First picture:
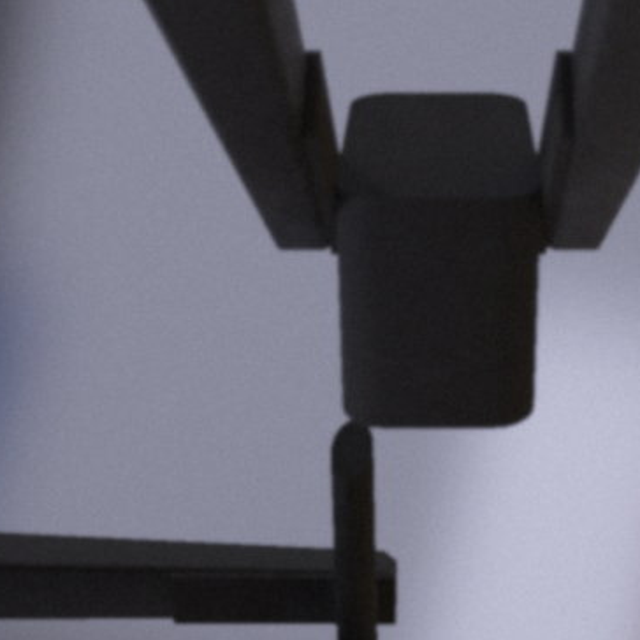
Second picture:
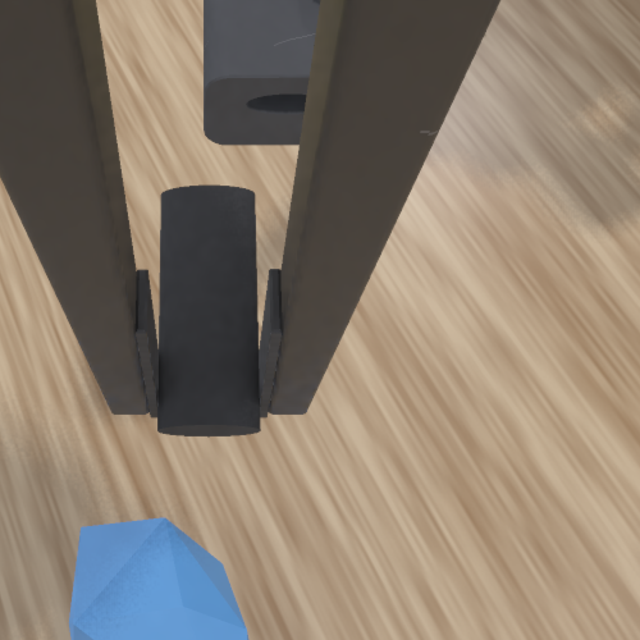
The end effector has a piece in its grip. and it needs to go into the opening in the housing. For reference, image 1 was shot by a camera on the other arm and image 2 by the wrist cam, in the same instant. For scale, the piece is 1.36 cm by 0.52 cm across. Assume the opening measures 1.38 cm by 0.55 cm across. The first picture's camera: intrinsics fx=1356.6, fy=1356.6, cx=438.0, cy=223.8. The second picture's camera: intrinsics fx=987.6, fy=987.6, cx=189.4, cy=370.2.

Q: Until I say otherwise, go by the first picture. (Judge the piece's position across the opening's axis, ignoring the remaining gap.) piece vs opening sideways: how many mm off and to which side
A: 7.5 mm, left
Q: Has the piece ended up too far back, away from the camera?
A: Yes
